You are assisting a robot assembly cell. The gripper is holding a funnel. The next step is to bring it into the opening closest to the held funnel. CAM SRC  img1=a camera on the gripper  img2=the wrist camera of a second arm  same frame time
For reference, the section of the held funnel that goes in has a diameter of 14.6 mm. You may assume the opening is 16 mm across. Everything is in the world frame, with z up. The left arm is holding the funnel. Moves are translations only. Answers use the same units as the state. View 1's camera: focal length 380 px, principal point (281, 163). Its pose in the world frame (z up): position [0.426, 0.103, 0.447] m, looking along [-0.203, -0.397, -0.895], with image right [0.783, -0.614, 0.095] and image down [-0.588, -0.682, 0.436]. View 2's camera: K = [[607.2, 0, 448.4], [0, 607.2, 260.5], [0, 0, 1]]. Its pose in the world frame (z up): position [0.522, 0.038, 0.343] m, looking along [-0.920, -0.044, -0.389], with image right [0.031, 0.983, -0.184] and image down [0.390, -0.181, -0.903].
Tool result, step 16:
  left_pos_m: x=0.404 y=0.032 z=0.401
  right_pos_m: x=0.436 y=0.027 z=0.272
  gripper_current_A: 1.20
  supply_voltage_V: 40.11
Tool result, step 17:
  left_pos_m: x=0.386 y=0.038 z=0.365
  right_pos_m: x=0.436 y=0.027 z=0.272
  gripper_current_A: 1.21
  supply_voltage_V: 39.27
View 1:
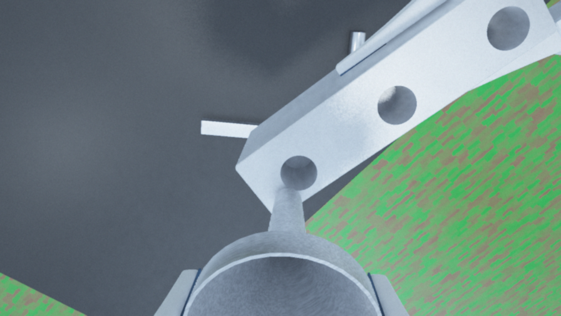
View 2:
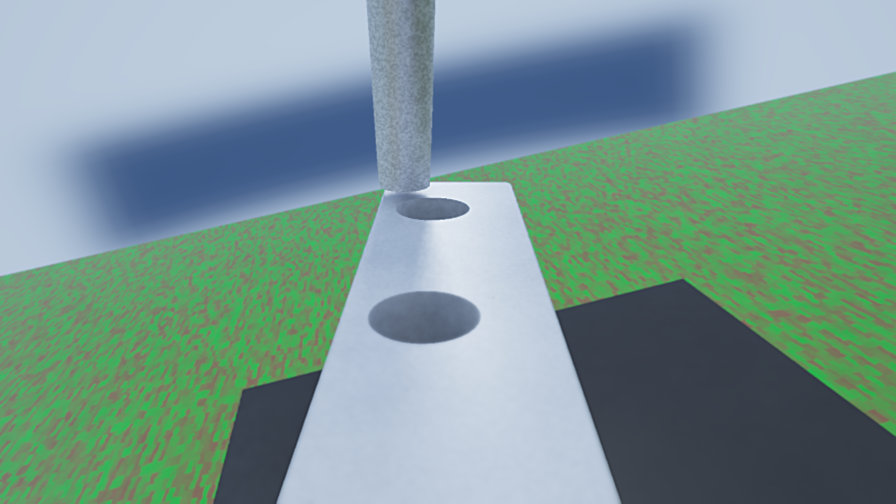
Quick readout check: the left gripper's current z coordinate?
0.365 m
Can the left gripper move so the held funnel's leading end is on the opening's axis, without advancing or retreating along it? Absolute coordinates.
x=0.397 y=0.044 z=0.364
